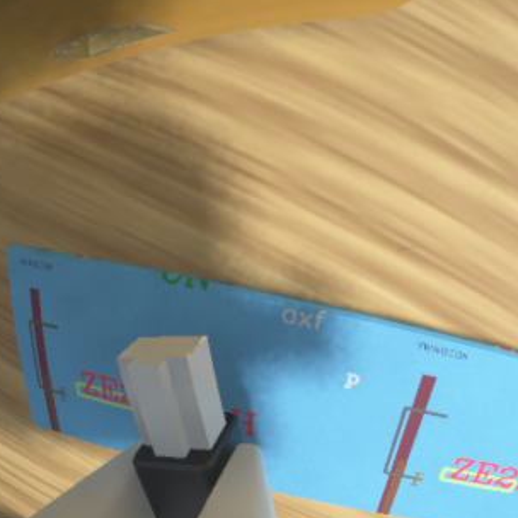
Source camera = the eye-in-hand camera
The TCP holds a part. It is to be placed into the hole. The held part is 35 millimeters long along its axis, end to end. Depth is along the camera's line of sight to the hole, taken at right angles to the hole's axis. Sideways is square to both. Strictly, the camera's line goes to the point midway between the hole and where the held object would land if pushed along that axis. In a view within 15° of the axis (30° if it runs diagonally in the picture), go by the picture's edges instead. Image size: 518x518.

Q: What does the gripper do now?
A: Twist the part 2.2° clockwise, as seen from its tail end. Then slide it straight in.

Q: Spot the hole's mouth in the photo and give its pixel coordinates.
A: (112, 41)

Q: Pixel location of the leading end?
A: (160, 346)

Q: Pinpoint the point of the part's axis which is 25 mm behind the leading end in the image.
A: (200, 484)

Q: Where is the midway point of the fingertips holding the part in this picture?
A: (208, 473)

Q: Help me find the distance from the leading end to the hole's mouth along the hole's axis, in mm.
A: 40.6 mm

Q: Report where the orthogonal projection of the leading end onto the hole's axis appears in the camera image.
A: (160, 346)

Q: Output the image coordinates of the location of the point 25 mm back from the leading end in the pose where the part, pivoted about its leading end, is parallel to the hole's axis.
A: (203, 481)

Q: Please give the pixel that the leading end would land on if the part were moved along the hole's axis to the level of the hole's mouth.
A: (112, 41)
